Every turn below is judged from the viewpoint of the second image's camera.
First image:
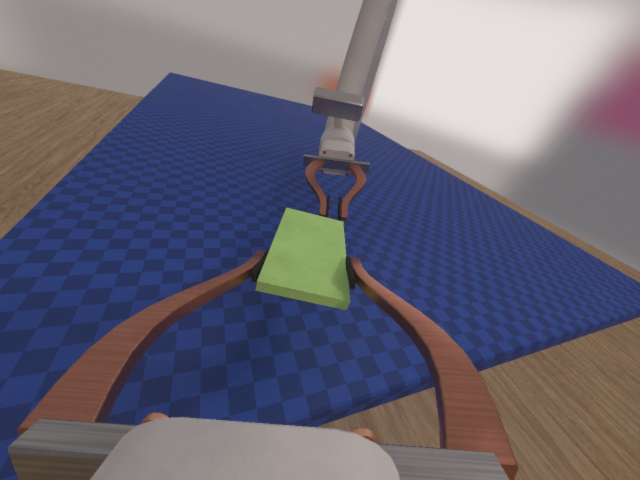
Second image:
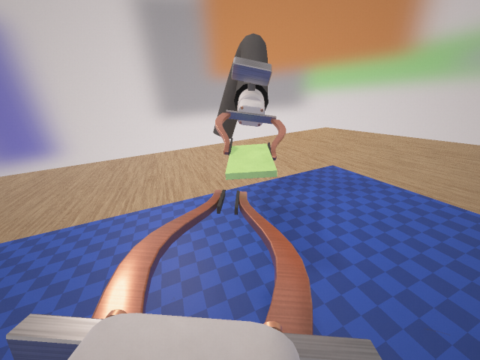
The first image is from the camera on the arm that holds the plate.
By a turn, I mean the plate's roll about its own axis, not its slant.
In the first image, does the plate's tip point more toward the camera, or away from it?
Away

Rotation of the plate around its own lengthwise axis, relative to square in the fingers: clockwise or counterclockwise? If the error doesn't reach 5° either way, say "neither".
Counterclockwise
